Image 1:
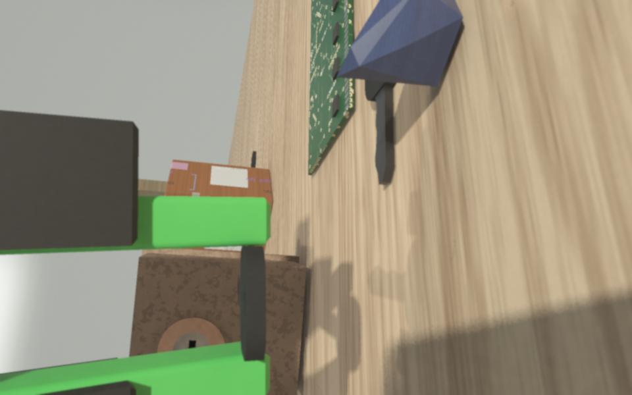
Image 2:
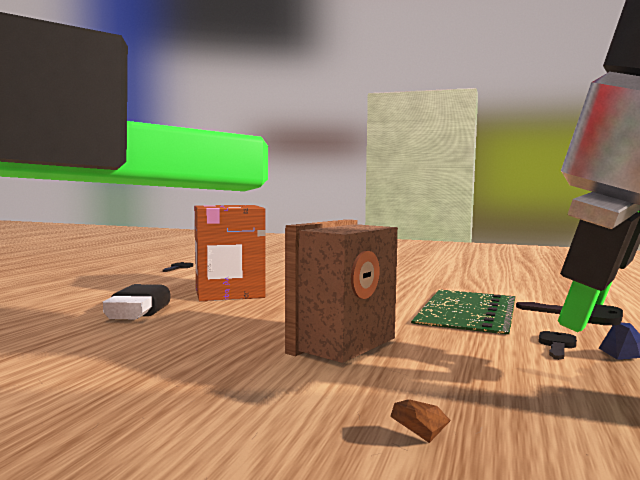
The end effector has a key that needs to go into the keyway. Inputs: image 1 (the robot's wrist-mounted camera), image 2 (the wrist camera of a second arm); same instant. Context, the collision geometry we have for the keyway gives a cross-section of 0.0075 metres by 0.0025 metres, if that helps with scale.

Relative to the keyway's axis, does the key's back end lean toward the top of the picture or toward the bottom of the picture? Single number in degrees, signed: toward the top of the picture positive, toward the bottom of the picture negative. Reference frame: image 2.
2

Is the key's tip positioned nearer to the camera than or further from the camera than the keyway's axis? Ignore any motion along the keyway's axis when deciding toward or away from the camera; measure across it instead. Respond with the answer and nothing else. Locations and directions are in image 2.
Further

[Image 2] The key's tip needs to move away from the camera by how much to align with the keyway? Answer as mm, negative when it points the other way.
-32

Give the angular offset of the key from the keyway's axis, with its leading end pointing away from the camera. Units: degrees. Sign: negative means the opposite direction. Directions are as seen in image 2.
-3

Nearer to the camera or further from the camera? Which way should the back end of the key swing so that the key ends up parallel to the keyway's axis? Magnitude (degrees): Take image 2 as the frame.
3° nearer

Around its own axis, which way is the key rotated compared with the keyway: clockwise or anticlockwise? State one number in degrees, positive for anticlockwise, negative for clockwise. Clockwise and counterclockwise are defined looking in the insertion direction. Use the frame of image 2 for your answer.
5

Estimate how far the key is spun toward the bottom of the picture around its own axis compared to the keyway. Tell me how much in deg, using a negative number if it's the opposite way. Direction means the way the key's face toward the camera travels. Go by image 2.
5
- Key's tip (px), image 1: [241, 287]
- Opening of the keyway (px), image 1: [191, 350]
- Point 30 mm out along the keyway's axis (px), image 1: [188, 376]
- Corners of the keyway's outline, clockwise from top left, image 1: [189, 340], [196, 340], [194, 361], [187, 361]
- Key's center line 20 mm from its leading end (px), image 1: [247, 294]
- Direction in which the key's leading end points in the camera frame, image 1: [-0.21, 0.11, 0.97]
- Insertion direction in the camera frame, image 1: [-0.23, 0.05, 0.97]
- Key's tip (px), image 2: [516, 304]
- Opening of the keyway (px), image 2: [366, 275]
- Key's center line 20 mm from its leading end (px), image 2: [564, 310]
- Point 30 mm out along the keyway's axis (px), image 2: [423, 283]
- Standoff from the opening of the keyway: 62 mm
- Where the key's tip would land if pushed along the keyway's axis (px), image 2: [397, 286]
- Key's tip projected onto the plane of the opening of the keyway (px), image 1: [229, 265]
